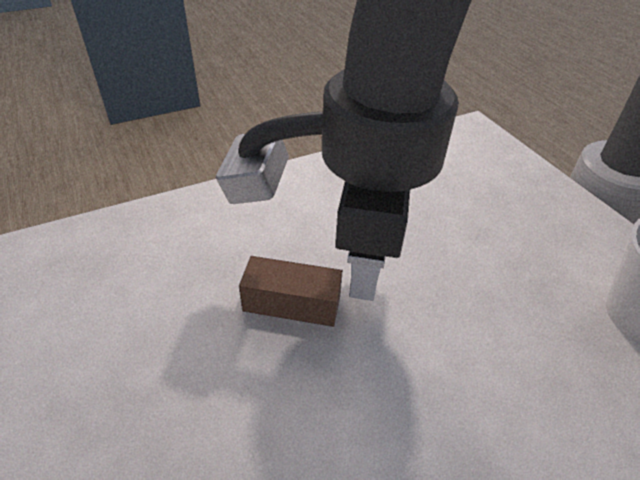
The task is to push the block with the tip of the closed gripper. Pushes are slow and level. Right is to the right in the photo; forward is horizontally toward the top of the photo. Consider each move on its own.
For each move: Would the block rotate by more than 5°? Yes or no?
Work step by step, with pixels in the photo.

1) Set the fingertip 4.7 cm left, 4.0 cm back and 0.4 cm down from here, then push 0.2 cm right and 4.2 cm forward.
Center of mass: [291, 290]
Path: [303, 333] to [307, 290]
Looking along the push, its line passes 1.2 cm right of the center of mass.
Pushing on the right turns it counterclockwise.
Answer: Yes

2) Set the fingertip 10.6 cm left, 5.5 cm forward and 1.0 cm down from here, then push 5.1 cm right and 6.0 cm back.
Center of mass: [291, 290]
Path: [240, 247] to [294, 301]
The line of the push goes through the center of mass.
The fingertip meets that side 51° from head-on, so it slides along it, and the force ends up right of the center of mass.
That turns it counterclockwise.
Answer: Yes

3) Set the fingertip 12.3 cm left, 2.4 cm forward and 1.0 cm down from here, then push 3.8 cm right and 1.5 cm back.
Center of mass: [291, 290]
Path: [215, 273] to [259, 287]
The line of the push goes through the center of mass.
That leaves almost no lever to turn it.
Answer: No
